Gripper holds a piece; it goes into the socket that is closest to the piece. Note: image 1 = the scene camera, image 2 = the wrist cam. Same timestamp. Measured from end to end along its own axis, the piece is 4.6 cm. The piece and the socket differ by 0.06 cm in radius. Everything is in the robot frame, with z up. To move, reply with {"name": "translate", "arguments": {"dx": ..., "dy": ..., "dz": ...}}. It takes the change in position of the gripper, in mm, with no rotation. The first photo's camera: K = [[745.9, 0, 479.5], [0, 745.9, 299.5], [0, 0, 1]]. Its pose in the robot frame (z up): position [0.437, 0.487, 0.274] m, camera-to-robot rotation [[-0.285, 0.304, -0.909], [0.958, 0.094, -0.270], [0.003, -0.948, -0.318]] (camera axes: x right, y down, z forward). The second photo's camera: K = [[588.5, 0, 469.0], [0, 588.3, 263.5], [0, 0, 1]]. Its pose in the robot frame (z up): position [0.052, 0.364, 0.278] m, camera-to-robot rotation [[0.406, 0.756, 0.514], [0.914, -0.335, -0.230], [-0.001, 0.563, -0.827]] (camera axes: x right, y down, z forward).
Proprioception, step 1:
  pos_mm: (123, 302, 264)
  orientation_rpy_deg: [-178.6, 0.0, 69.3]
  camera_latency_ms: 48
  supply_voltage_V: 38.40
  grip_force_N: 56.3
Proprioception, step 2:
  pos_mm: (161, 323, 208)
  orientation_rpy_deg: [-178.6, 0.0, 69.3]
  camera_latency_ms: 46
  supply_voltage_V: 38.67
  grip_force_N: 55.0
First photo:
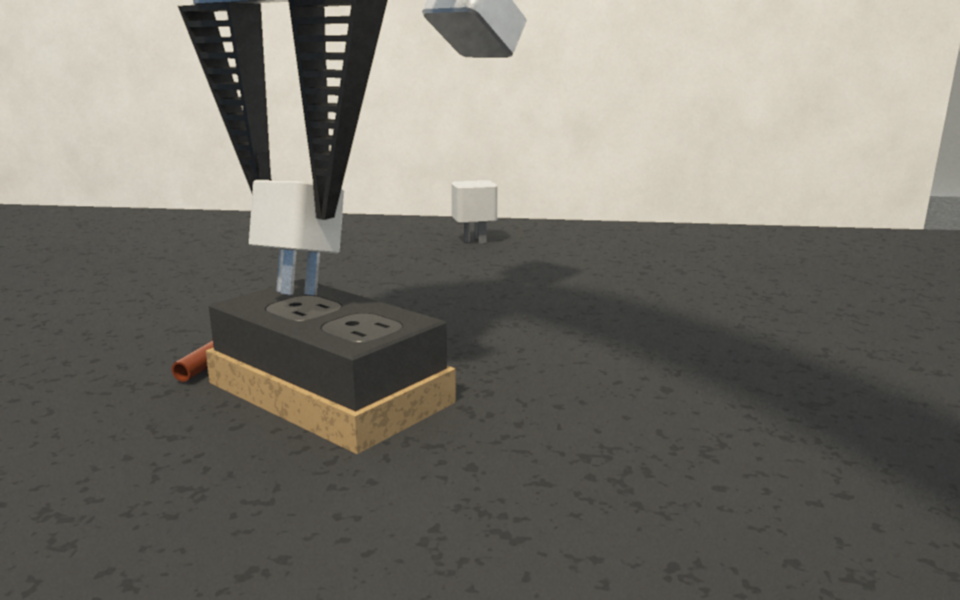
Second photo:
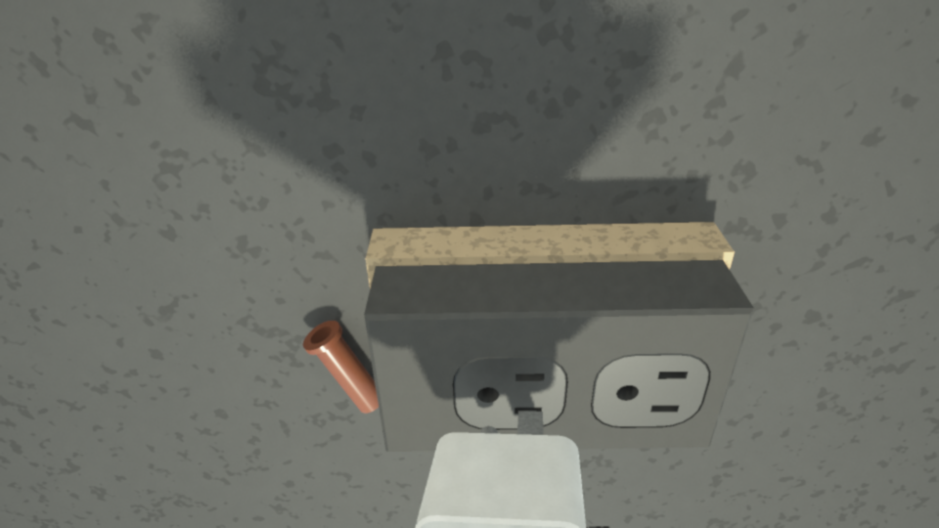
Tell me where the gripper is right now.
(161, 323, 208)
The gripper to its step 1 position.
{"name": "translate", "arguments": {"dx": -38, "dy": -21, "dz": 56}}
